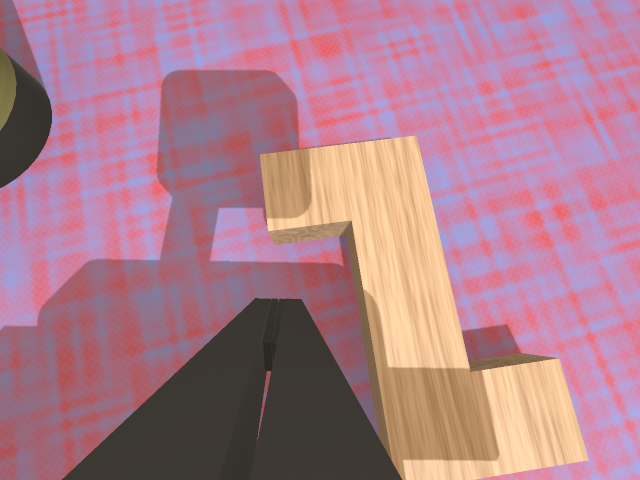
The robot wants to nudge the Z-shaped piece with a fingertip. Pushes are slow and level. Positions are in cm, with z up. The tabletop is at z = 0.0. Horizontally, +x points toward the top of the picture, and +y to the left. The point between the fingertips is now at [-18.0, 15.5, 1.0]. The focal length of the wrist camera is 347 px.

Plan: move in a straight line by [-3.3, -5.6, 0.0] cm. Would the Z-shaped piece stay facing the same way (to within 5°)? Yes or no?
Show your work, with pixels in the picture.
The push goes from [279, 312] to [494, 444].
In the picture, it goes mostly right.
The center of mass is at [400, 295].
The push's line passes below the center of mass.
Pushing right, below the center of mass, turns it counterclockwise.
Answer: No
